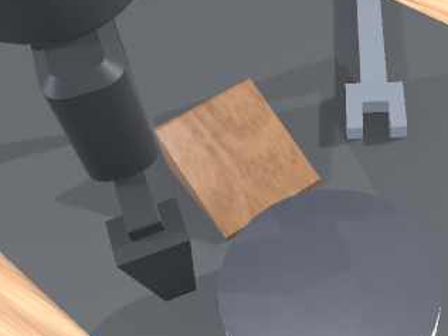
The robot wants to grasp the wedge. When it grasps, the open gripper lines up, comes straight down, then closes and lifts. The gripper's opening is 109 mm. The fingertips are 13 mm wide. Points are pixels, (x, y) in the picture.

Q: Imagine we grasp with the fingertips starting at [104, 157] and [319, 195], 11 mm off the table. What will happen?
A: It slips out of the fingers as they lift.
